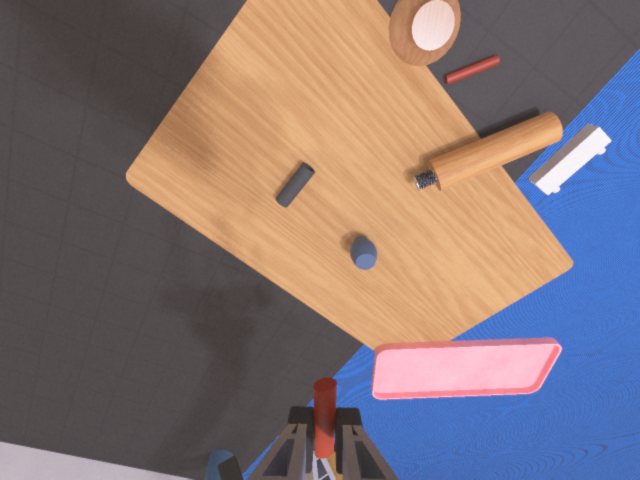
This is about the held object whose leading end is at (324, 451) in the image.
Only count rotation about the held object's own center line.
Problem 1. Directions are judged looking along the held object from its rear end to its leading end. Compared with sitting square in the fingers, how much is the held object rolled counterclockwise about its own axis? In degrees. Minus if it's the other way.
17
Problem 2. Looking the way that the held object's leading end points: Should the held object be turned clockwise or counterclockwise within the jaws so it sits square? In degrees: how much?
17° clockwise
